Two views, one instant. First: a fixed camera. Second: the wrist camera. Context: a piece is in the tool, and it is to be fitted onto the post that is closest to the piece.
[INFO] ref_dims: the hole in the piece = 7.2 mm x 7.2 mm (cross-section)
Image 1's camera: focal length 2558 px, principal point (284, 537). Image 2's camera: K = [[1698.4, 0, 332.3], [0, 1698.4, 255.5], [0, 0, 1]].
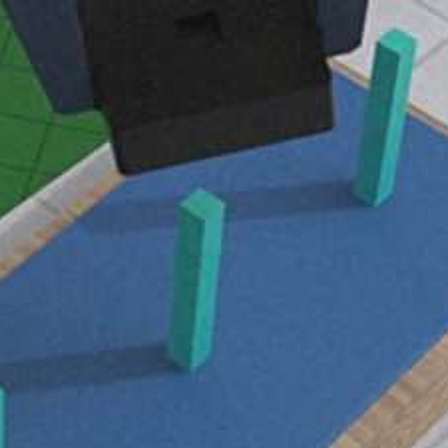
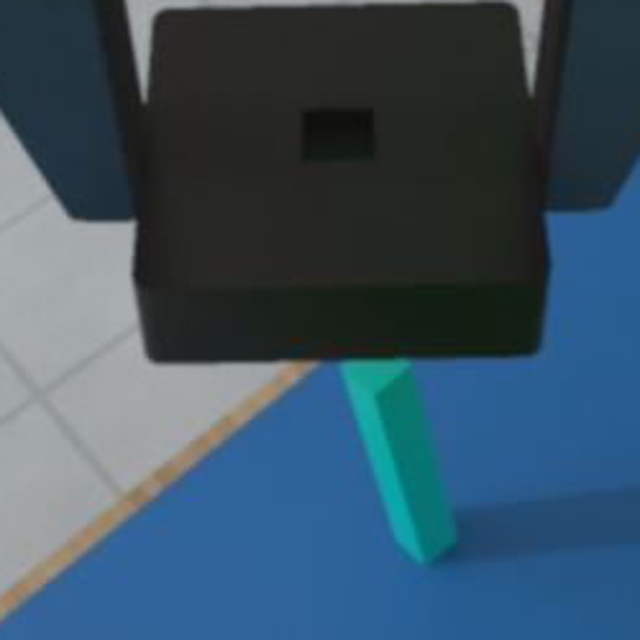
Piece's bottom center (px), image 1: (205, 77)
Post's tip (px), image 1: (202, 203)
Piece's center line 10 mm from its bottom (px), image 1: (199, 36)
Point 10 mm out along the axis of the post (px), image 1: (205, 165)
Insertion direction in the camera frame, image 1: [-0.09, 0.61, 0.79]
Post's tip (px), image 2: (376, 365)
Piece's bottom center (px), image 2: (340, 213)
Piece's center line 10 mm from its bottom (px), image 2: (338, 146)
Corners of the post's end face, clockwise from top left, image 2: (340, 366), (378, 336), (411, 364), (373, 395)
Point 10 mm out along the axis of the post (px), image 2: (361, 316)
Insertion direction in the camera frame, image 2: [0.18, 0.61, 0.77]
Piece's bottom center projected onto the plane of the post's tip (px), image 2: (386, 375)
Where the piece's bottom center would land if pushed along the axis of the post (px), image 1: (194, 198)
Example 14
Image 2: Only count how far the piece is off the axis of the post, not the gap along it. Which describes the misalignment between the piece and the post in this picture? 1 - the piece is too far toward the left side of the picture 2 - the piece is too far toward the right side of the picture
2
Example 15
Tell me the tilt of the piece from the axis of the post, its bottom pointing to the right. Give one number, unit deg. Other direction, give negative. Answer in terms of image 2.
-10
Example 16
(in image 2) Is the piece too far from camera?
No
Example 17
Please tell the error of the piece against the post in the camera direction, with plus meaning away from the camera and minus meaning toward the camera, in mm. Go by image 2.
-2 mm
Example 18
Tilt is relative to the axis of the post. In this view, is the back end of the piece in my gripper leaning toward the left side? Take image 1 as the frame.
Yes
